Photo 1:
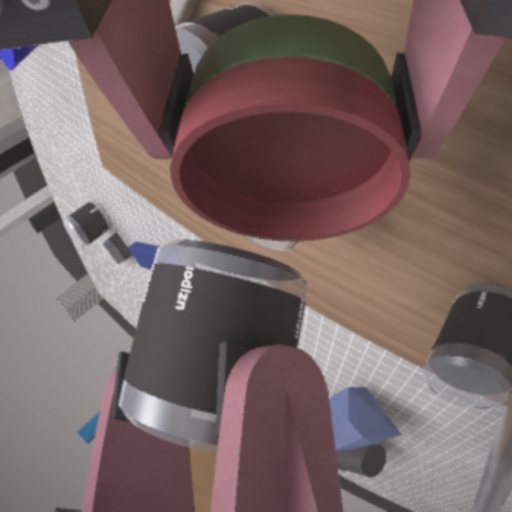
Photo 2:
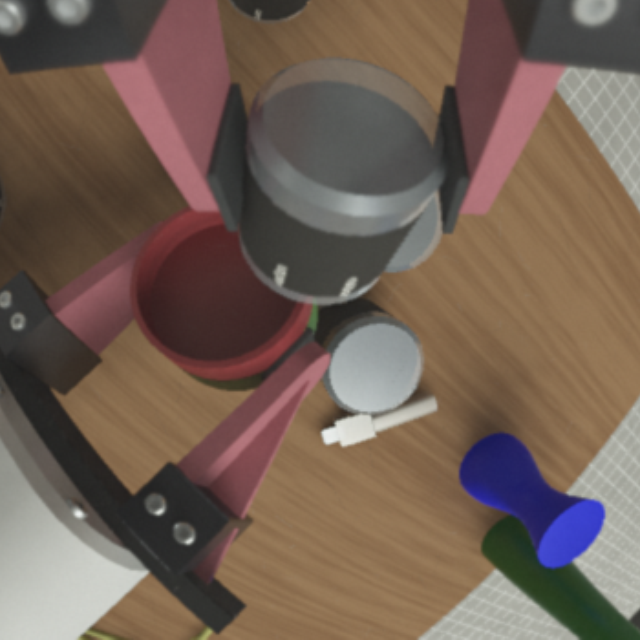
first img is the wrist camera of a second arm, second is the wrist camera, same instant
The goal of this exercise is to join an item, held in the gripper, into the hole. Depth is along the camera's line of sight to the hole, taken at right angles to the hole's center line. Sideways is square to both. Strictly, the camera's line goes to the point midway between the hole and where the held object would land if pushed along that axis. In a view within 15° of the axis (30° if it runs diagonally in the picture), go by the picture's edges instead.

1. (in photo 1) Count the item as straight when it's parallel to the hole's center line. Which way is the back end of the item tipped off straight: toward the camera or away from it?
The back end is tipped away from the camera.
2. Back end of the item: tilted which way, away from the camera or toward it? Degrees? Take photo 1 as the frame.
Away from the camera, 10°
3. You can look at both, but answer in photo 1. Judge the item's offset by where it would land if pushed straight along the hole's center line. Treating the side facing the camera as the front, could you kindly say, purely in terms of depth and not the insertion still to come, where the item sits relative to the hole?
Behind it
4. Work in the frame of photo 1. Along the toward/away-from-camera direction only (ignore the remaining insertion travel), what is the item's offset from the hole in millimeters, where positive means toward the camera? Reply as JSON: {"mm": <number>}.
{"mm": -21.9}
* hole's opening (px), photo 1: (290, 189)
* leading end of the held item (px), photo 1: (234, 262)
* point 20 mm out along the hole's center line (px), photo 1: (288, 295)
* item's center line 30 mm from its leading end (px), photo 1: (204, 396)
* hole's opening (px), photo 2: (216, 276)
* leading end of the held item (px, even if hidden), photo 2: (314, 236)
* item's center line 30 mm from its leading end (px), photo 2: (344, 150)
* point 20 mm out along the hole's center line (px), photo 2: (191, 231)
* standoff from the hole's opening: 6.0 mm
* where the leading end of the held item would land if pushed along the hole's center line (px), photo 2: (316, 249)
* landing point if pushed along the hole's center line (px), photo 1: (236, 238)
